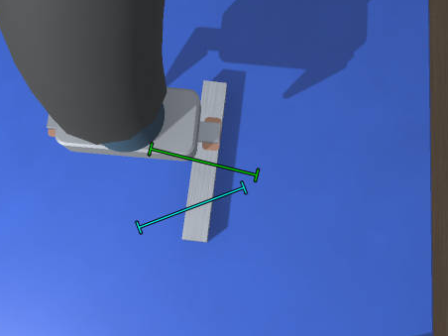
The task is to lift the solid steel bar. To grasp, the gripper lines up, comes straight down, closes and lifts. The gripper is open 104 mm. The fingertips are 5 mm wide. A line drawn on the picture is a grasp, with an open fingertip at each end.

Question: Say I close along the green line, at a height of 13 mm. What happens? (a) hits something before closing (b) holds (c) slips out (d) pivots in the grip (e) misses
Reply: b
